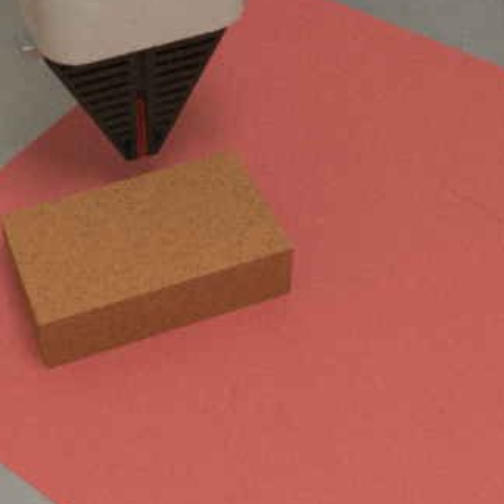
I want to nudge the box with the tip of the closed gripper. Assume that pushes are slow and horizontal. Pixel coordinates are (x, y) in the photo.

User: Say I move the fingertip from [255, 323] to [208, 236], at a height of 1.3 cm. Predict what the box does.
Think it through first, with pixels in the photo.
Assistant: In the photo, it goes mostly up.
The center of mass is at [144, 254].
The push's line passes right of the center of mass.
Pushing up, right of the center of mass, turns it counterclockwise.
Answer: It slides, and turns counterclockwise by about 25° (seen from above).
